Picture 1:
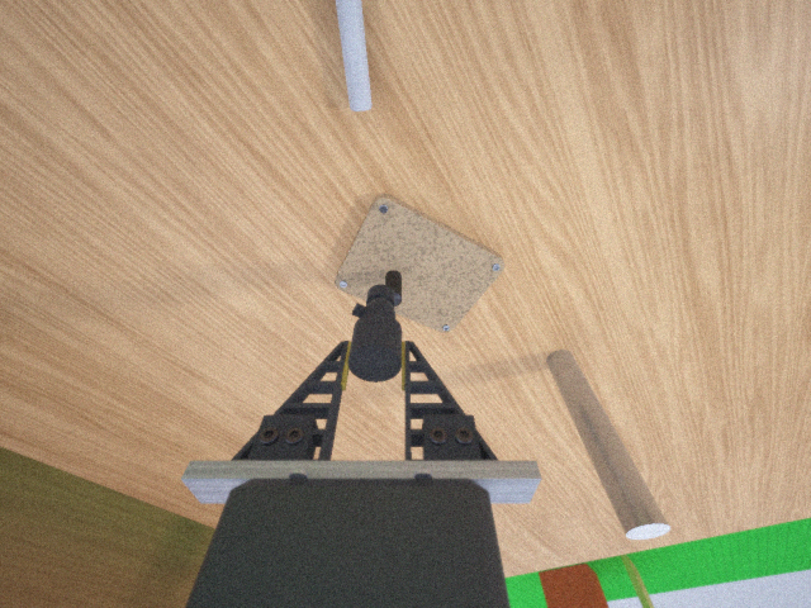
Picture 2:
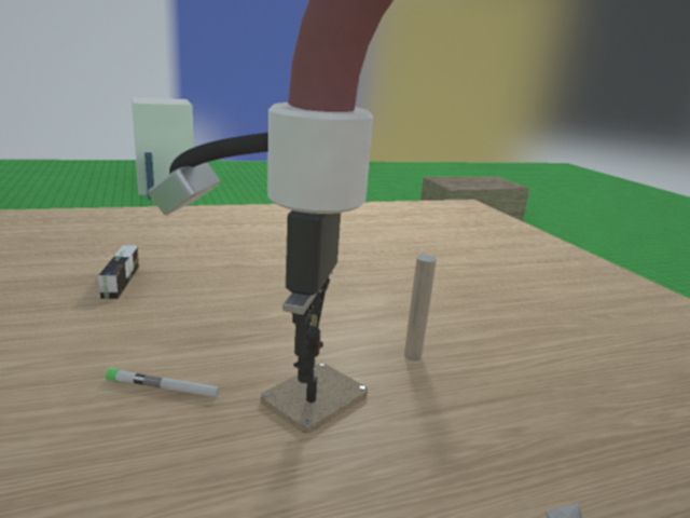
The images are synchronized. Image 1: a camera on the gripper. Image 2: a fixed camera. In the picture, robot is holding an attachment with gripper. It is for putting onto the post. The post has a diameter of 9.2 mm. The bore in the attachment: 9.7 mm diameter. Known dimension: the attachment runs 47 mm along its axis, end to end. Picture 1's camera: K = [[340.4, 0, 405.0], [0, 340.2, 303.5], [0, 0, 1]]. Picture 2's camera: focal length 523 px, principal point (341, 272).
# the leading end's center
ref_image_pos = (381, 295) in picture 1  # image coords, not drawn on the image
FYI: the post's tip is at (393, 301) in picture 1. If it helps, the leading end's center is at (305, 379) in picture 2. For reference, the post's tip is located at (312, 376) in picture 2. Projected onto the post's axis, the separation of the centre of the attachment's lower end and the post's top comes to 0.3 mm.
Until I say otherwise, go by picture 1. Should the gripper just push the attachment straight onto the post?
No. Shift the attachment 6.1 mm to the right and 4.0 mm further from the camera. Then guide it straight on.
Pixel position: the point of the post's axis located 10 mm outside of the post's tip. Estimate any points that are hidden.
(392, 314)
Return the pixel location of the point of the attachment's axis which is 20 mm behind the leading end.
(378, 320)
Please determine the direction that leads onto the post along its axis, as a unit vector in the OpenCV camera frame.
[-0.02, -0.61, 0.79]
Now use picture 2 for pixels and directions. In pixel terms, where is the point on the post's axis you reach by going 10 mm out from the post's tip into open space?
(312, 366)
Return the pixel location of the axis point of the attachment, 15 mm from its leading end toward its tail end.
(306, 364)
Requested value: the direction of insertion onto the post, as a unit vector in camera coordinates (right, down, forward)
[-0.07, 0.92, 0.38]
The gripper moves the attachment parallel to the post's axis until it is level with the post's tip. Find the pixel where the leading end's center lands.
(305, 379)
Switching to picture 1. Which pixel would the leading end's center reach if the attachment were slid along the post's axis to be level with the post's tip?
(381, 295)
